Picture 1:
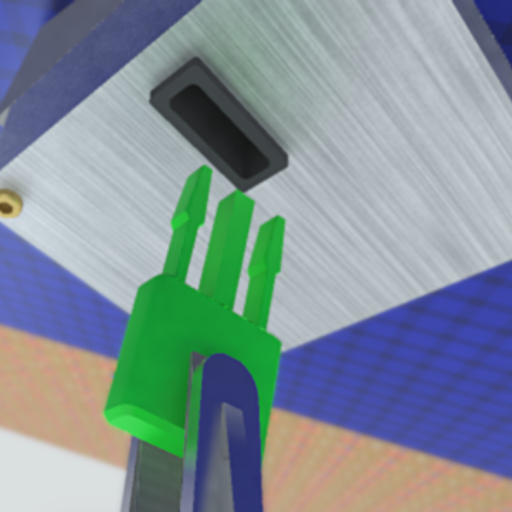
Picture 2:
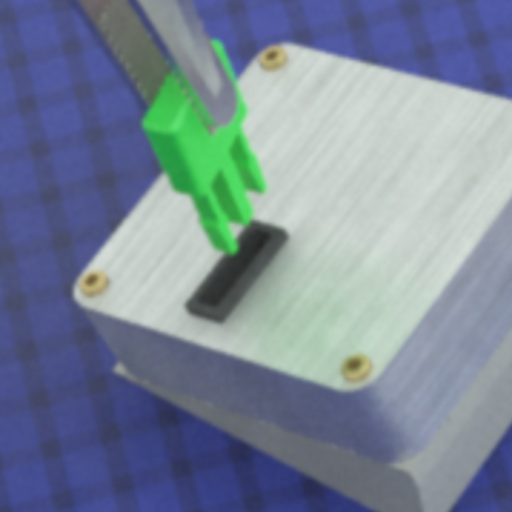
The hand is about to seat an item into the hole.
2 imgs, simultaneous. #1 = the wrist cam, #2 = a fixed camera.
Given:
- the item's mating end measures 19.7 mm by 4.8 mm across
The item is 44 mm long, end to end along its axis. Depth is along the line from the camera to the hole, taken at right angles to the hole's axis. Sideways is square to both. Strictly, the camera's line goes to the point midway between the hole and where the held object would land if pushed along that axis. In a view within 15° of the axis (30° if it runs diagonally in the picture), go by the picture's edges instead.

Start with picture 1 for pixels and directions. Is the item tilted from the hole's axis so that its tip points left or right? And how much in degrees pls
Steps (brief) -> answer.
Tip at (237, 199)
30 mm back along its center line: (202, 357)
If it were straight, that would be at (234, 347)
The difference has a component of 31.6 px left
At about 7.08 px/mm, that's 31.6 / 7.08 = 4.5 mm
Its back end leans asin(4.5 / 30) = 9° that way, so its tip points right
Answer: 9 degrees right
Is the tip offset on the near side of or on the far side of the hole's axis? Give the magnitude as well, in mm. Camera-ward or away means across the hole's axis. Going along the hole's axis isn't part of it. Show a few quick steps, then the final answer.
Picture 1: tip at (237, 199), hole at (221, 134)
Picture 2: tip at (240, 218), hole at (234, 267)
Let g be the gap along the axis, d the offset away from picture 1's camera, and s the offset to the right in picture 1
s ≈ 2.9 mm
In picture 1 it looks 10.2 mm out along the axis: 0.61 g + 0.8 d - 0.02 s = 10.2
In picture 2 it looks 7.9 mm out along the axis: 0.76 g - 0.11 d + 0.65 s = 7.9
Solving: g = 8.8 mm, d = 6.1 mm
Answer: 6.1 mm to the far side
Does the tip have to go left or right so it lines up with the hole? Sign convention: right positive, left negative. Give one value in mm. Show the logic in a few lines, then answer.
Tip at (237, 199), hole at (221, 134)
Gap along the axis ≈ 8.9 mm
Pushed straight in, it lands at (237, 163)
Its miss has a component of 17.6 px right
Scale that way ≈ 5.99 px/mm
Offset = 17.6 / 5.99 = 2.9 mm
Answer: -2.9
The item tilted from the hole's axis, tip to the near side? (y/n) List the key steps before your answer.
If it were straight, the item would be seen about 42° from end-on
It's seen about 50° from end-on
Its back end leans 50 - 42 = 8° to the far side, so its tip points to the near side
Answer: Yes
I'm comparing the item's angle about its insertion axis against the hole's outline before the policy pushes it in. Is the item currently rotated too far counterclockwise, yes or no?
Yes.
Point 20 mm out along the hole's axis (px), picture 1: (217, 219)
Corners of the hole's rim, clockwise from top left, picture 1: (165, 102), (194, 80), (273, 164), (244, 181)
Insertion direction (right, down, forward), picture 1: [0.10, -0.81, 0.58]
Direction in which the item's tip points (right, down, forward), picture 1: [0.24, -0.86, 0.45]
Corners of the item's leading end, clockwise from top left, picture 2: (247, 182), (268, 186), (234, 254), (213, 249)
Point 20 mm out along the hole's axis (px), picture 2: (194, 204)
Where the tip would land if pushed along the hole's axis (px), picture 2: (258, 246)
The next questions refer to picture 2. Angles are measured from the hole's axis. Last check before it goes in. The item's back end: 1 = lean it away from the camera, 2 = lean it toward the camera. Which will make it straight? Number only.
1
